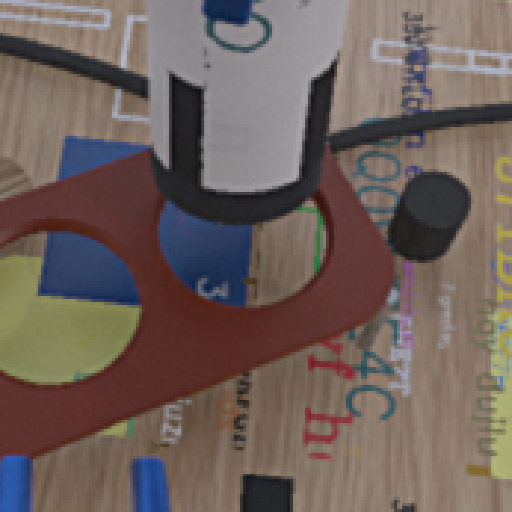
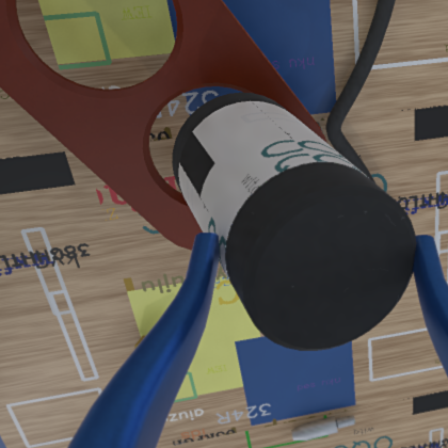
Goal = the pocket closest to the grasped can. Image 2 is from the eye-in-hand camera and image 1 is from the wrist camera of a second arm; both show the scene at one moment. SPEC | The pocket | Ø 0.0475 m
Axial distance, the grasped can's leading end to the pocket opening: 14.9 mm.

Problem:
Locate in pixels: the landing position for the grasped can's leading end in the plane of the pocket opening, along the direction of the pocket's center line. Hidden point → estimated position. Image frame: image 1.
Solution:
(230, 204)
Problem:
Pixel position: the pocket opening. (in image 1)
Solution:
(243, 228)
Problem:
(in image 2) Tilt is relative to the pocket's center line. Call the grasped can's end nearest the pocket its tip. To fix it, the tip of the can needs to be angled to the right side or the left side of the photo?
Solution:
It needs to be angled to the right side.
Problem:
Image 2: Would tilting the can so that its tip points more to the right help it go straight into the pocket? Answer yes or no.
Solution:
yes
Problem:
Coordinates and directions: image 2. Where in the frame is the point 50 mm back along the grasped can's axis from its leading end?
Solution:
(287, 215)
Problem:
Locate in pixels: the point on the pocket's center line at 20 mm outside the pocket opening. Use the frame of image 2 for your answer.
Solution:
(219, 176)
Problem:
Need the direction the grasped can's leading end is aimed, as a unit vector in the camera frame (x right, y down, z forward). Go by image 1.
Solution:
[0.01, 0.56, 0.83]
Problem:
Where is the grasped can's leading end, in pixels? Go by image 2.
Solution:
(238, 155)
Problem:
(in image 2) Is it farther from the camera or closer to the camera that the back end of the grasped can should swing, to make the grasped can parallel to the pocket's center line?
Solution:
farther
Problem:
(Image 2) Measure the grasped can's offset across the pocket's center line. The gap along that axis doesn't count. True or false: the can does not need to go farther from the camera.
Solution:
False
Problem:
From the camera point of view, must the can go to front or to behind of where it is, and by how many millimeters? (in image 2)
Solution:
To behind, 4.7 mm
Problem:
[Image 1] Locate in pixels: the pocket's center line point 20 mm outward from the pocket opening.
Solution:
(251, 185)
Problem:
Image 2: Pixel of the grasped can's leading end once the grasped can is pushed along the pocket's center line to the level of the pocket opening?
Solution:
(236, 137)
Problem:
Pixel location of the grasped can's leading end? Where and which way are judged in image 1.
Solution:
(236, 171)
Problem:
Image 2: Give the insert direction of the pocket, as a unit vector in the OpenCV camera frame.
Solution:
[-0.23, -0.53, 0.82]
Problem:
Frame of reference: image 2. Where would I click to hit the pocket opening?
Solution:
(217, 150)
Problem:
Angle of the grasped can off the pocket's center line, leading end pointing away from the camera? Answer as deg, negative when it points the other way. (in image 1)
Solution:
-13
